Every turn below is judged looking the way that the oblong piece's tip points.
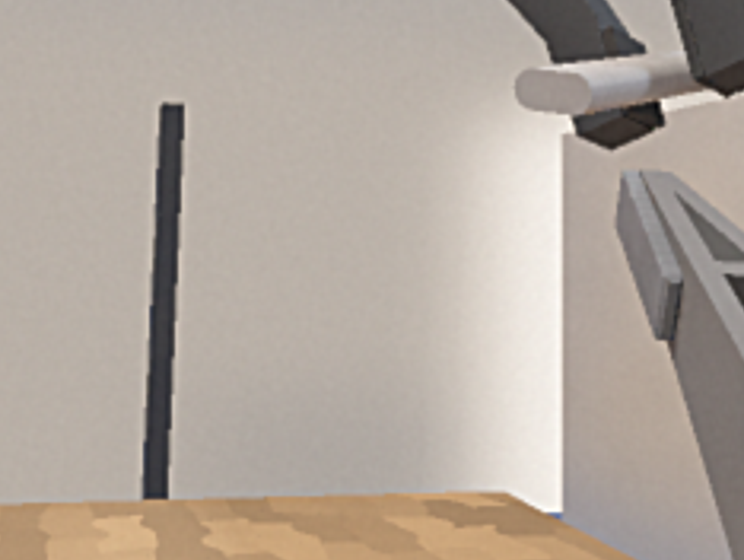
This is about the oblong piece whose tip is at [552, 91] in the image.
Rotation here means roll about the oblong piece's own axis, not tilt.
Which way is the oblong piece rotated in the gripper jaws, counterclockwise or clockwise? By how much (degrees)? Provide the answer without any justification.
counterclockwise, 30°
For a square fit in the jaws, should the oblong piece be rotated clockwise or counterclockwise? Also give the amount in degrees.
clockwise, 30°
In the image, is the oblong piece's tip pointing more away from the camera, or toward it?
toward
